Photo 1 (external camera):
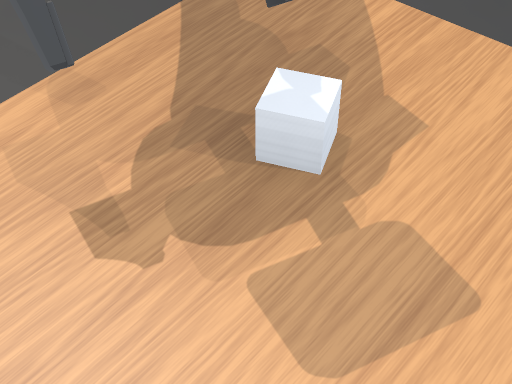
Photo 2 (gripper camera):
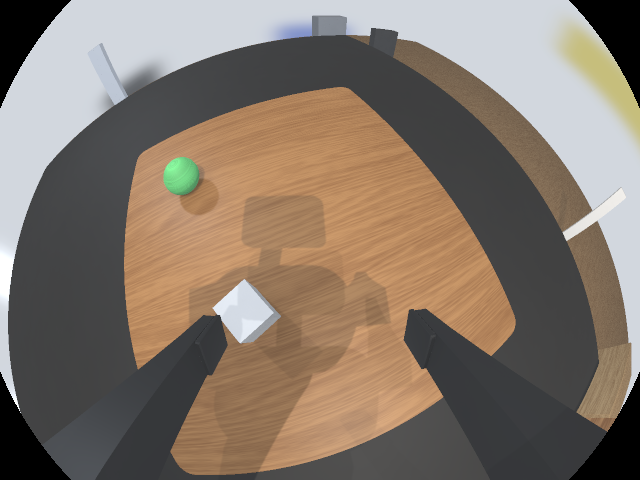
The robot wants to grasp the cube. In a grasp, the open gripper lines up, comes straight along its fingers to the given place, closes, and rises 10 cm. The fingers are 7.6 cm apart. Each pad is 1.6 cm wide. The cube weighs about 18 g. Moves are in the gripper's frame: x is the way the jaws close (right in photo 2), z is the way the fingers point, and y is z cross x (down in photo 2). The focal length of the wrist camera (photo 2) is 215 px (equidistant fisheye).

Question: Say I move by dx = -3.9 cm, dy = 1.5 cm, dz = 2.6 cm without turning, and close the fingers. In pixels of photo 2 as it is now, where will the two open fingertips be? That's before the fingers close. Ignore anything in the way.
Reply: [186, 322] and [312, 328]

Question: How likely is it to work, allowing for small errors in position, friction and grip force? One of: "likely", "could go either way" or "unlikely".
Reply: unlikely

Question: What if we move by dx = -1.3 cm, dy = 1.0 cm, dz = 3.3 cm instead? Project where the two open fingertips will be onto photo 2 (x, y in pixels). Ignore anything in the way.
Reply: [227, 311] and [359, 310]

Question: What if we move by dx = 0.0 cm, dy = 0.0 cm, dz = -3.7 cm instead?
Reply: [186, 394] and [448, 386]

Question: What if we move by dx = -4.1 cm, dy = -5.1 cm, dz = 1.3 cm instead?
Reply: [149, 212] and [302, 200]

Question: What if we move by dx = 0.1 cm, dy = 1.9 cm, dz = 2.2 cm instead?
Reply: [247, 337] and [387, 332]

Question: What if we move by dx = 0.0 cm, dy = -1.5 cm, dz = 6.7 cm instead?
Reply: [257, 255] and [369, 252]
